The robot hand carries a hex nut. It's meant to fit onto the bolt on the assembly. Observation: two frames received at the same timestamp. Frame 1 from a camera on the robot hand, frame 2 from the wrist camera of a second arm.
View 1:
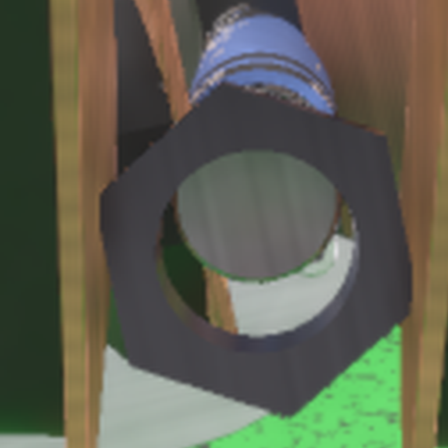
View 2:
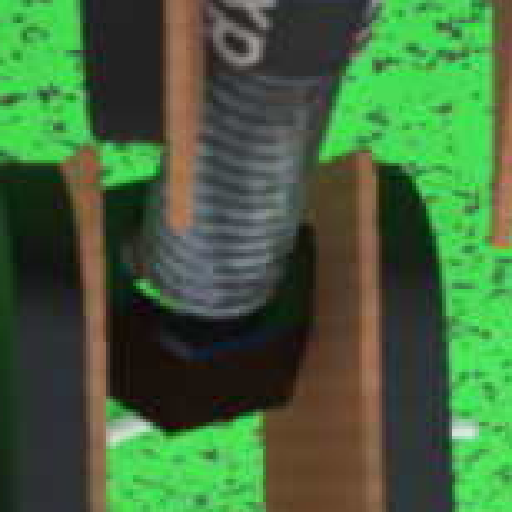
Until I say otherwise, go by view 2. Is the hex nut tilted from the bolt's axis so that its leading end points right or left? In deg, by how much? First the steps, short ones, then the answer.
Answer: Leading end at [200, 254]
10 mm back along its center line: [170, 372]
If it were straight, that would be at [168, 365]
The difference has a component of 3.7 px right
At about 17.59 px/mm, that's 3.7 / 17.59 = 0.2 mm
Its rear end leans asin(0.2 / 10) = 1° that way, so its leading end points left
So: 1° left
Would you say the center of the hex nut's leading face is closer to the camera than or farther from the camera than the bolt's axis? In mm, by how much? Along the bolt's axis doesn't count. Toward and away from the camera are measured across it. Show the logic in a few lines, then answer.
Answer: Leading end at [200, 254], bolt at [207, 263]
Gap along the axis ≈ 1.2 mm
Pushed straight on, it lands at [204, 239]
Its miss has a component of 22.0 px farther from the camera
Scale that way ≈ 14.02 px/mm
Offset = 22.0 / 14.02 = 1.6 mm
So: 1.6 mm farther
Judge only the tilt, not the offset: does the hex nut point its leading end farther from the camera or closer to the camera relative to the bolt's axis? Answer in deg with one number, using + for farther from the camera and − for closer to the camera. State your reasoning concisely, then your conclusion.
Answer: Leading end at [200, 254]
10 mm back along its center line: [170, 372]
If it were straight, that would be at [168, 365]
The difference has a component of 6.7 px closer to the camera
At about 13.76 px/mm, that's 6.7 / 13.76 = 0.5 mm
Its rear end leans asin(0.5 / 10) = 3° that way, so its leading end points farther from the camera
So: 3
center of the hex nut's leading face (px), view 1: [256, 239]
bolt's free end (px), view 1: [256, 200]
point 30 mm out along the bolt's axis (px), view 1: [251, 301]
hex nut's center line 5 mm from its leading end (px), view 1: [256, 249]
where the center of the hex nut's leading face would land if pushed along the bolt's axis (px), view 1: [257, 236]
